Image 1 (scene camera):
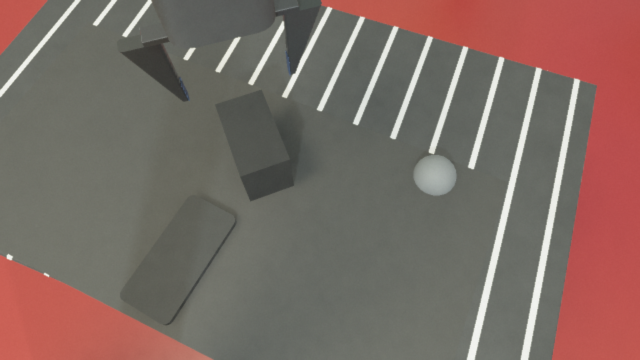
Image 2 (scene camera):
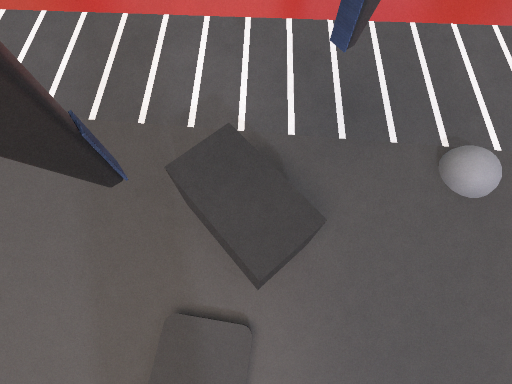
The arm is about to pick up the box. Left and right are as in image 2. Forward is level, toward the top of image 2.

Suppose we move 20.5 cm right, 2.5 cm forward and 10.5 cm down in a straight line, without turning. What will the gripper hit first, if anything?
Nothing
